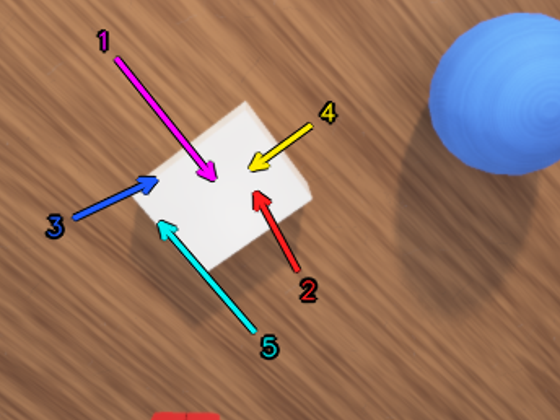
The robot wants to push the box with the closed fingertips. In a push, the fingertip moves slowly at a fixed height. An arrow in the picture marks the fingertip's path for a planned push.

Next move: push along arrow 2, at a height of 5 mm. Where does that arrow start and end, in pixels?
From (297, 269) to (256, 194)

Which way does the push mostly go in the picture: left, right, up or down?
up

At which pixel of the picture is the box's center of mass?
(223, 188)

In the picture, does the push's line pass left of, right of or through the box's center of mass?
Right of it

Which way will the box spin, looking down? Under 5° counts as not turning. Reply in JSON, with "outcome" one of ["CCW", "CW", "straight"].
{"outcome": "CCW"}
